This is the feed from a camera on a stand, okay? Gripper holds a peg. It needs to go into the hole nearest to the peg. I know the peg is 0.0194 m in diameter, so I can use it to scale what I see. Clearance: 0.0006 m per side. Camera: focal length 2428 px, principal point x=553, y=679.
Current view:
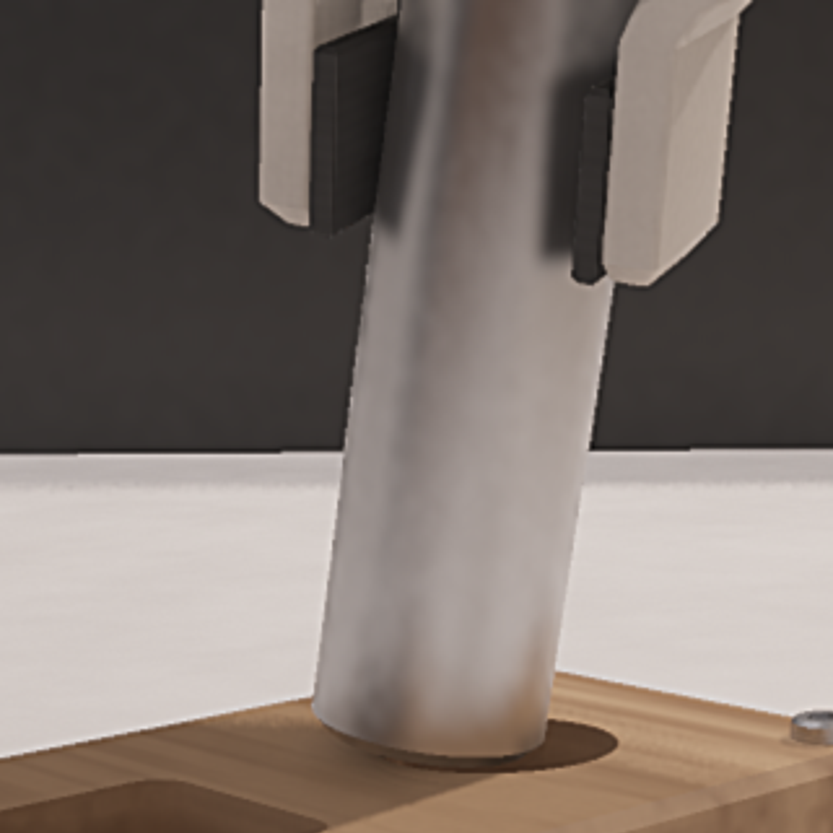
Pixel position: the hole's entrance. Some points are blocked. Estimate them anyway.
x=496, y=743

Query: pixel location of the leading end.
x=426, y=735

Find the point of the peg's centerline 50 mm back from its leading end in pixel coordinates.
x=512, y=122

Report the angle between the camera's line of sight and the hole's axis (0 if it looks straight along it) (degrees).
77°

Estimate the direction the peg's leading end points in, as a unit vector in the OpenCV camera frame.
[-0.15, 0.96, 0.25]

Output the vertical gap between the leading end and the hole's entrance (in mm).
1.5 mm

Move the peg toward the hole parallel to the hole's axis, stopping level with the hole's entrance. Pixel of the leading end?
x=427, y=753

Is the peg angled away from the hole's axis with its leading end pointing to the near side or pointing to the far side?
far side

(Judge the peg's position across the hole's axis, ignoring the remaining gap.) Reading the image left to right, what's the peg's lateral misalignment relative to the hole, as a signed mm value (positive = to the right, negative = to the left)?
-5.8 mm

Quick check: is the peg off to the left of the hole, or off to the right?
It's off to the left.

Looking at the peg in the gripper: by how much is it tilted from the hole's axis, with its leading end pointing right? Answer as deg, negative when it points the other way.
-9

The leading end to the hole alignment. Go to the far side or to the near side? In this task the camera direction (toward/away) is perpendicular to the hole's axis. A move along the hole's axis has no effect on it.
far side
